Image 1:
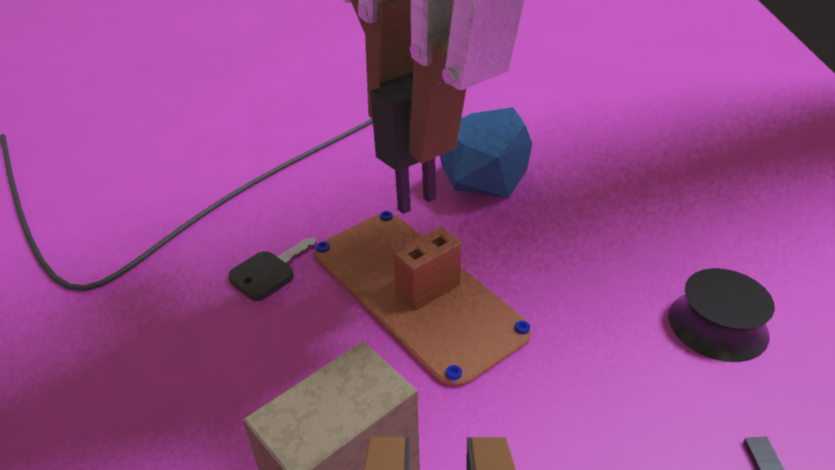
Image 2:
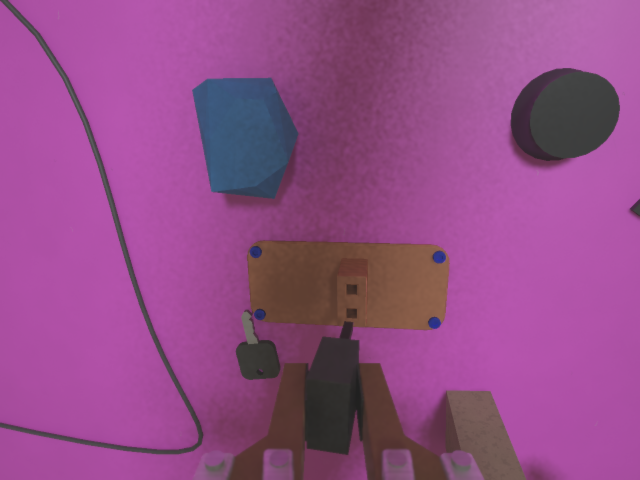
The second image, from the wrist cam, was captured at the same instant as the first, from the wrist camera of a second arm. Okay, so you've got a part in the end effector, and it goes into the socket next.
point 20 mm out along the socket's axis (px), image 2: (348, 323)
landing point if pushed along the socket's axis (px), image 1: (418, 251)
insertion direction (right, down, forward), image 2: [0.13, -0.30, 0.95]
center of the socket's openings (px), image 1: (427, 246)
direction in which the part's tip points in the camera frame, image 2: [0.20, -0.27, 0.94]
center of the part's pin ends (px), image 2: (348, 338)
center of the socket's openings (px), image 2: (351, 302)
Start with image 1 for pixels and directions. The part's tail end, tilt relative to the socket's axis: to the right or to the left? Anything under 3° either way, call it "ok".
ok
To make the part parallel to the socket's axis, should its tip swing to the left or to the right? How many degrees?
left, 1.1°
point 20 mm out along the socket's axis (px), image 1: (427, 207)
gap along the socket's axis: 23.7 mm
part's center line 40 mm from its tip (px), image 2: (331, 401)
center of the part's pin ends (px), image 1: (417, 204)
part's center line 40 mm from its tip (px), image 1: (412, 106)
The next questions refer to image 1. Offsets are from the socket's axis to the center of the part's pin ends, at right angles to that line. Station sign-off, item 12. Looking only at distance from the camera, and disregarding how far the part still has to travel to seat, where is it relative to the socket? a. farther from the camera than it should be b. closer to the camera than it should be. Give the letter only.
b
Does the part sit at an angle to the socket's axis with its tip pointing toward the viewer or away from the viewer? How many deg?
toward, 3.8°
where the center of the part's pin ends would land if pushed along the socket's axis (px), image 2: (351, 312)
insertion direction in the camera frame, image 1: [0.02, 0.77, 0.64]
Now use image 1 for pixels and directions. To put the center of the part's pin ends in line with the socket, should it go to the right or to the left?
right
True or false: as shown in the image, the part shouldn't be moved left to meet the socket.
True
